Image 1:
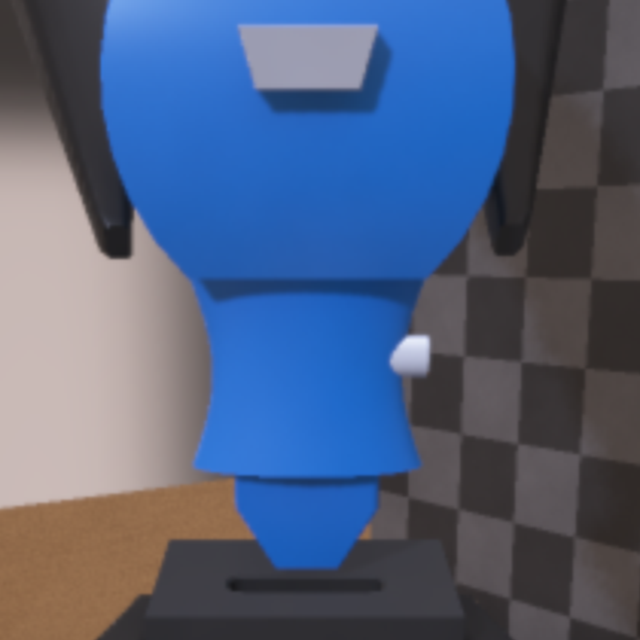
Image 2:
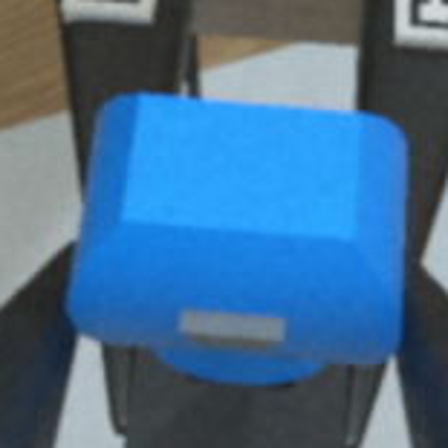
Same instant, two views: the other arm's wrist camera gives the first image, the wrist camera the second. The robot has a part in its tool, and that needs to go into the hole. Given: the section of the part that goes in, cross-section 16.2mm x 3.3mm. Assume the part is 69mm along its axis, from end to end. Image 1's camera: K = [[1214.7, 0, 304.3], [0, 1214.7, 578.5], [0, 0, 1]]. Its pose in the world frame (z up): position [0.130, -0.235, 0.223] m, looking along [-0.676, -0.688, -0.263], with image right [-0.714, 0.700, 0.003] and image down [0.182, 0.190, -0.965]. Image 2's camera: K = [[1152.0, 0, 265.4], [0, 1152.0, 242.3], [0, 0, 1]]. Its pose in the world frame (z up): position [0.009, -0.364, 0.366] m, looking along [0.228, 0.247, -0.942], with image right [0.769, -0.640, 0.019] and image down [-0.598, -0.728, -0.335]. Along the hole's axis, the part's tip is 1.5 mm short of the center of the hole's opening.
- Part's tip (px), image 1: (307, 565)
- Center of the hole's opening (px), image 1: (306, 583)
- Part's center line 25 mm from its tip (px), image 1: (307, 348)
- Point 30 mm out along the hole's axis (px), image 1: (306, 318)
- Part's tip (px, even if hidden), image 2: (238, 377)
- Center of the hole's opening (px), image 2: (240, 370)
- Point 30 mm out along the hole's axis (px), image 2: (242, 298)
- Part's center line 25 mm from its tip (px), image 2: (240, 319)
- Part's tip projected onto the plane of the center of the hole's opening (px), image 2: (238, 380)
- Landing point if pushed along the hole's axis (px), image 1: (307, 577)

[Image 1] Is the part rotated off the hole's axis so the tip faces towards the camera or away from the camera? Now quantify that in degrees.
0°

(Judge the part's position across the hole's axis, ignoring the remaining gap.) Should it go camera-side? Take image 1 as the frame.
Yes.
